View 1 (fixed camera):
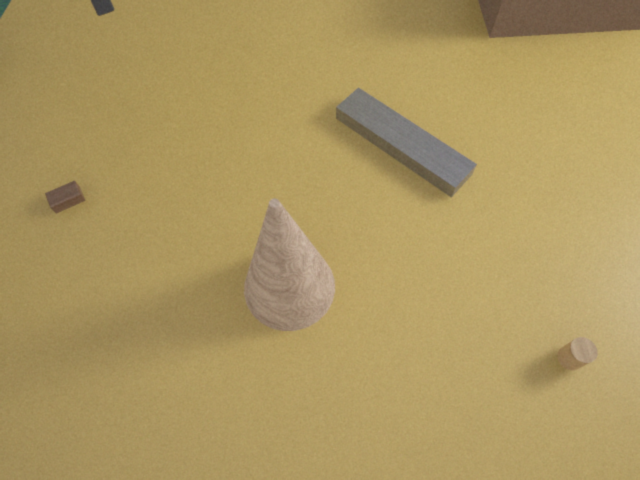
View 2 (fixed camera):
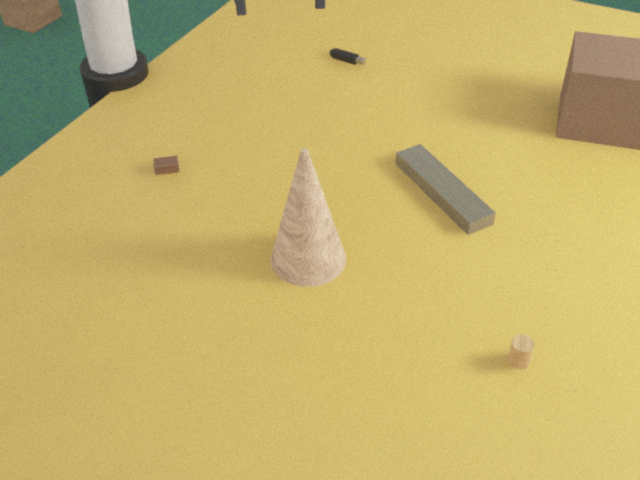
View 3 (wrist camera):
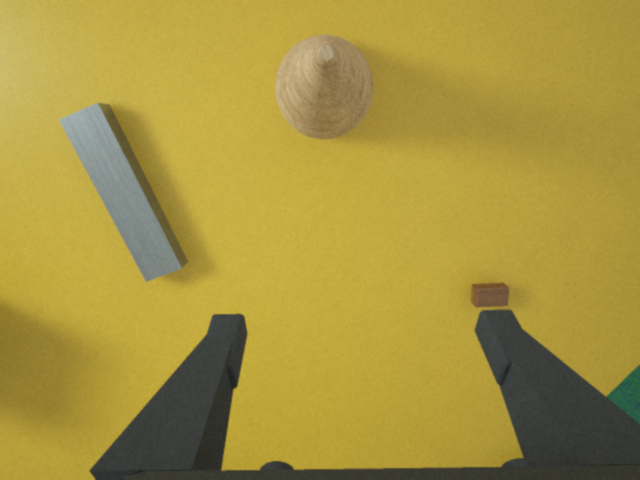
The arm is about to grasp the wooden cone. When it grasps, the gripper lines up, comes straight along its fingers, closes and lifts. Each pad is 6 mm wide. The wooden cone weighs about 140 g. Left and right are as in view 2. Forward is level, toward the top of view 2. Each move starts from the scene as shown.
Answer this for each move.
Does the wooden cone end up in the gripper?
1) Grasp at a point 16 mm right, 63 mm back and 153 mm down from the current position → No
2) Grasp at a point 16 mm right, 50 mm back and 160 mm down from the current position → No
